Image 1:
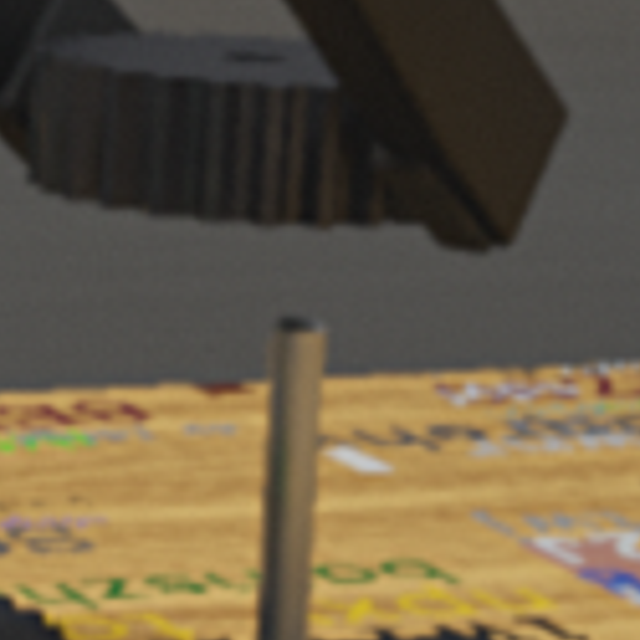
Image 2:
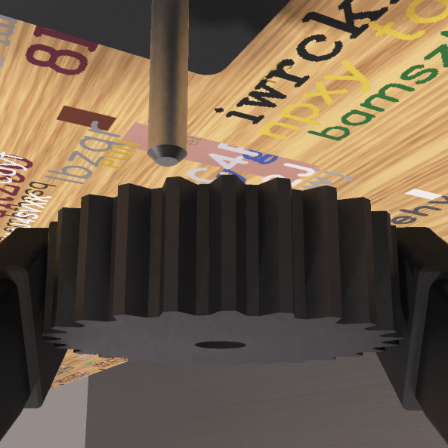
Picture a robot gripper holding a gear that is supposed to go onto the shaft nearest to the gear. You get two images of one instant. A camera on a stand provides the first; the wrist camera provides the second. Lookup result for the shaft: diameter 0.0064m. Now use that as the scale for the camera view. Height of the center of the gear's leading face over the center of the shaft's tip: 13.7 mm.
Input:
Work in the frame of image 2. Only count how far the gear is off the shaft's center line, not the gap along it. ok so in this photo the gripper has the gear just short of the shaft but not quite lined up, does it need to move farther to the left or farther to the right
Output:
farther to the left
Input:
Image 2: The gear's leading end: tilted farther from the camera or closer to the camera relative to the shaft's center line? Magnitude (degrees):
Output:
Closer, 1°
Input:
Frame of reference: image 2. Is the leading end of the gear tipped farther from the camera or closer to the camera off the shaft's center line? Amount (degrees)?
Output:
Closer, 1°
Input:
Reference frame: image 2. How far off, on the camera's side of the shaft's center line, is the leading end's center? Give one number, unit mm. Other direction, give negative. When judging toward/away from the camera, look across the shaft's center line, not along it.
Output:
0.4
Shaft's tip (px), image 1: (298, 315)
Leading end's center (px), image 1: (244, 192)
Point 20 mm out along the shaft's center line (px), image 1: (307, 149)
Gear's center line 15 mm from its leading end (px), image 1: (253, 68)
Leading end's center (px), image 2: (220, 242)
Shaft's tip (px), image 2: (167, 161)
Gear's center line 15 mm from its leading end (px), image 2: (220, 337)
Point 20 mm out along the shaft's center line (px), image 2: (164, 281)
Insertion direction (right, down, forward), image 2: [0.01, -0.97, 0.25]
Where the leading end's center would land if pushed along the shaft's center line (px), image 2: (220, 161)
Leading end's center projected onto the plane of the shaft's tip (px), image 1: (238, 304)
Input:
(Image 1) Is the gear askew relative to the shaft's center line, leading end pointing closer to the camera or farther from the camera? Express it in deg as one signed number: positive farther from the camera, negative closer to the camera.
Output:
-1
